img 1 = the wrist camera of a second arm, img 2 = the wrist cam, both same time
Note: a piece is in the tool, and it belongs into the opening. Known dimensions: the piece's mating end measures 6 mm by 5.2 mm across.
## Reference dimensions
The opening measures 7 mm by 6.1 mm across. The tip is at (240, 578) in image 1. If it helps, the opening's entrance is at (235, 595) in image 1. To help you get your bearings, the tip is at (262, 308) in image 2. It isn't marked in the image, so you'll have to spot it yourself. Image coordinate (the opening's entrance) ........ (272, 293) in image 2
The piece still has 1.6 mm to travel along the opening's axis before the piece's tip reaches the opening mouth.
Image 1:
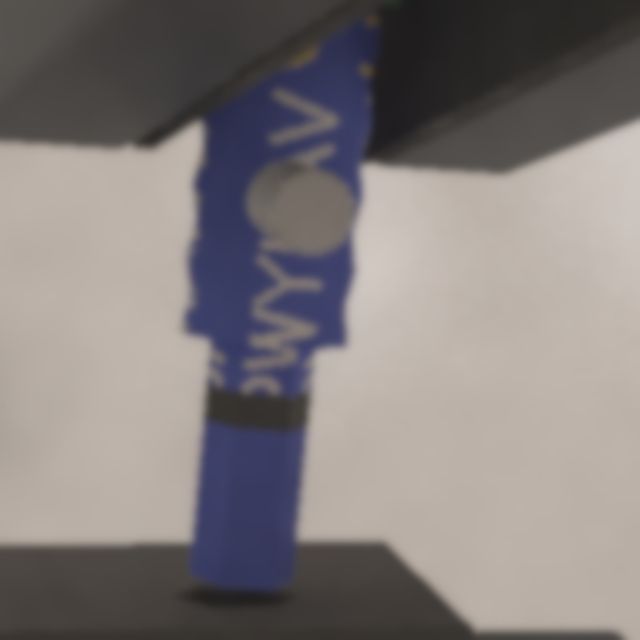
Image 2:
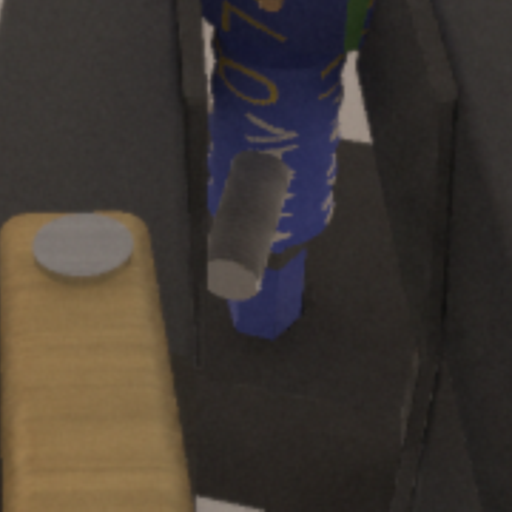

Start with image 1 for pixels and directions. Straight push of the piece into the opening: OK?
No. Tilt the piece's tail end 5° left, pivoting on its tip. Shift the piece 2.7 mm to the far side. Then guide it straight in.
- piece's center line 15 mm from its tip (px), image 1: (265, 318)
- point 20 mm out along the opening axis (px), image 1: (237, 252)
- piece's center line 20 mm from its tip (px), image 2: (273, 144)
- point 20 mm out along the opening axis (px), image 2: (263, 119)
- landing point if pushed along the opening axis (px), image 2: (263, 321)
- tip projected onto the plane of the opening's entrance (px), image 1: (240, 605)

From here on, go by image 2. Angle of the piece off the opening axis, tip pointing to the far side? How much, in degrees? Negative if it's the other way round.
3

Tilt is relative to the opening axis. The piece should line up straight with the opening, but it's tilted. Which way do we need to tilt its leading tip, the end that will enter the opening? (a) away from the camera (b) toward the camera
b

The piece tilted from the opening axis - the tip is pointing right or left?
left

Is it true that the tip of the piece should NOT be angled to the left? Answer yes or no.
yes
